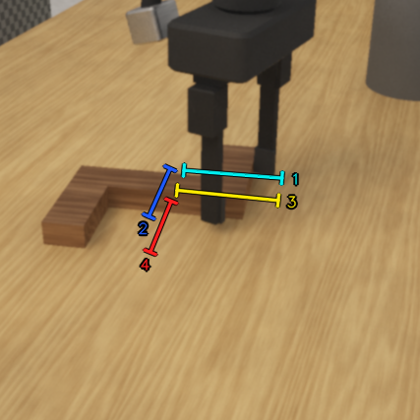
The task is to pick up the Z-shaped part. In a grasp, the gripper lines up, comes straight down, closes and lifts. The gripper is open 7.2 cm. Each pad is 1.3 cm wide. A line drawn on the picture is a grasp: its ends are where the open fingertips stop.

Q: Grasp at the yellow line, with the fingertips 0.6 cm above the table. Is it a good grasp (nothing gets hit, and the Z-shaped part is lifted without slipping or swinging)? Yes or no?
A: No
